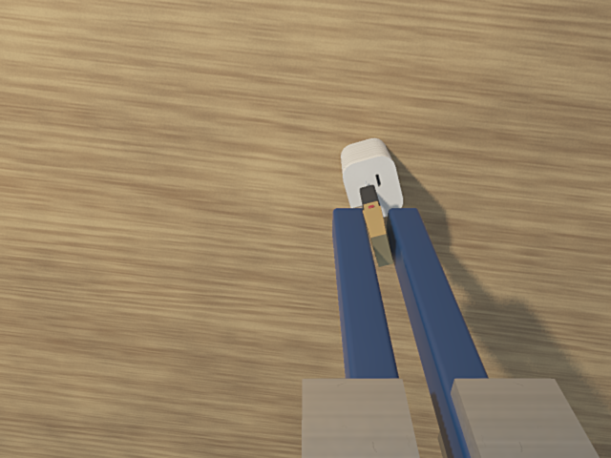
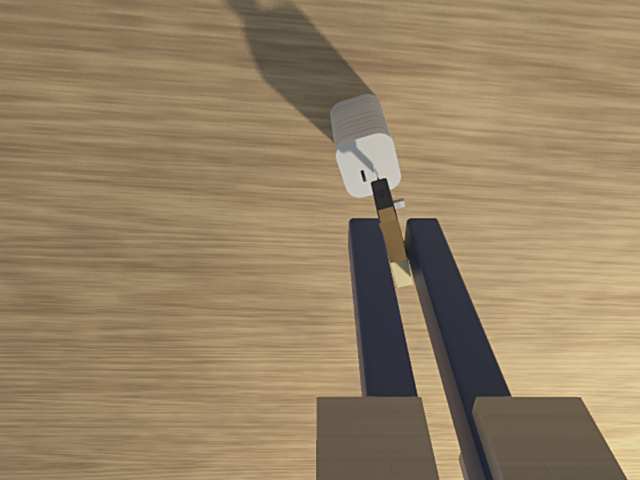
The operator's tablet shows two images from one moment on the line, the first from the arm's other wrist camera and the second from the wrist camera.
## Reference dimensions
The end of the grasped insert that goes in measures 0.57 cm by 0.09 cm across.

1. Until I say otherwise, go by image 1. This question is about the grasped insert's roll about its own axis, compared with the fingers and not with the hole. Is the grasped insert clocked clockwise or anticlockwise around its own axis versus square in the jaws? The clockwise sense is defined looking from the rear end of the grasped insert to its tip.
anticlockwise
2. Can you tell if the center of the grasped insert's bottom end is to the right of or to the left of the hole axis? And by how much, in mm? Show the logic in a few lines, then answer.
Tip at (366, 186), hole at (378, 180)
Gap along the axis ≈ 1.7 mm
Pushed straight in, it lands at (366, 185)
Its miss has a component of 12.8 px to the left
Scale that way ≈ 2.17 px/mm
Offset = 12.8 / 2.17 = 5.9 mm
Answer: left, 5.9 mm
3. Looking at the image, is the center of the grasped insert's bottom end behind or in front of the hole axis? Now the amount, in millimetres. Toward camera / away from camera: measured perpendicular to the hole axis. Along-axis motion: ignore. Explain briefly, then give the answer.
Image 1: tip at (366, 186), hole at (378, 180)
Image 2: tip at (376, 173), hole at (363, 176)
Let g be the gap along the axis, d the offset away from image 1's camera, and s the offset to the right in image 1
s ≈ -5.9 mm
In image 1 it looks 0.7 mm out along the axis: 0.33 g + 0.94 d + 0.04 s = 0.7
In image 2 it looks 0.2 mm out along the axis: 0.58 g - 0.81 d + 0.07 s = 0.2
Solving: g = 1.6 mm, d = 0.4 mm
Answer: behind, 0.4 mm
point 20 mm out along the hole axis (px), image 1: (383, 195)
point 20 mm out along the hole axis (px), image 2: (369, 204)
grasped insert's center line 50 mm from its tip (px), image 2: (396, 250)
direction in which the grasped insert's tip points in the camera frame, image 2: [-0.04, -0.65, 0.76]
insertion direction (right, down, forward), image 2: [-0.05, -0.67, 0.74]
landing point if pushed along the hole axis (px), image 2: (376, 171)
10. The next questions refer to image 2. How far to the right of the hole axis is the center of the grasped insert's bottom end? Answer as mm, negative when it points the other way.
5.9
